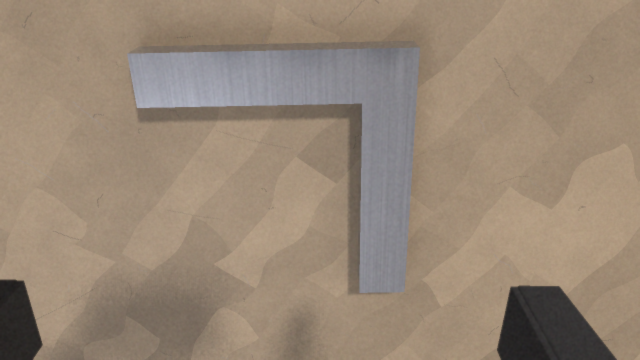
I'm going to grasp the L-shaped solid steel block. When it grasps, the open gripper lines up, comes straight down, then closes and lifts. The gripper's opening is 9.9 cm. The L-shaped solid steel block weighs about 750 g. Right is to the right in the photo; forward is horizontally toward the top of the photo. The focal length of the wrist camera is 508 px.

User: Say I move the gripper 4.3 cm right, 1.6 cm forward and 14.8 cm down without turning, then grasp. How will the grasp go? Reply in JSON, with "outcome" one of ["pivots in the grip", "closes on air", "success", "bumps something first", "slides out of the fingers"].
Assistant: {"outcome": "bumps something first"}
